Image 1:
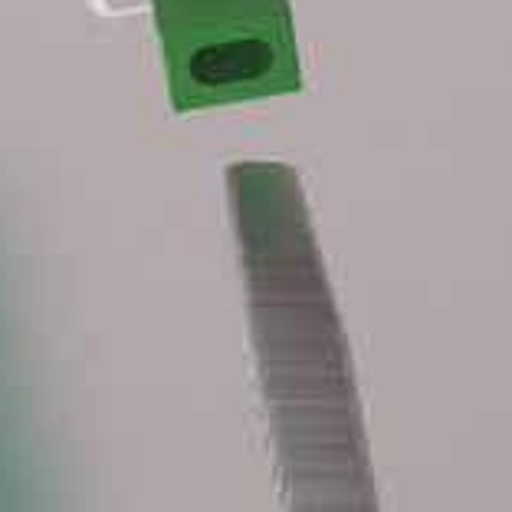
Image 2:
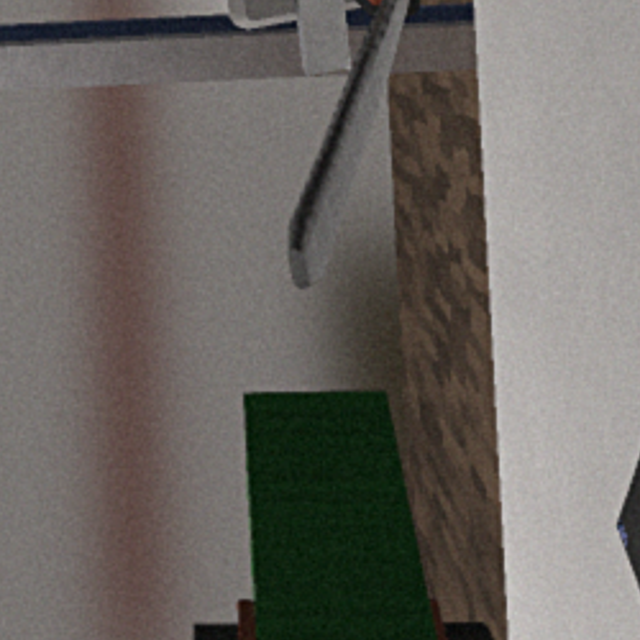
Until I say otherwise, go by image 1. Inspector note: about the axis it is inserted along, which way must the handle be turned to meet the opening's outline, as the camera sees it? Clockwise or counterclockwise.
counterclockwise

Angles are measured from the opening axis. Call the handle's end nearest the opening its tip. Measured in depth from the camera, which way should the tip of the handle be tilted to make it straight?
Toward the camera

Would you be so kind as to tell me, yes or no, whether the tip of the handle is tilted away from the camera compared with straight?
Yes

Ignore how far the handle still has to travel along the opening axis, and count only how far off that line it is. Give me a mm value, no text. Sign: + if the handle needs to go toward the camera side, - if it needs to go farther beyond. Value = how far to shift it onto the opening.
-1.1

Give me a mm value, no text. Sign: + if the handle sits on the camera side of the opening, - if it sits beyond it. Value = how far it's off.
1.1
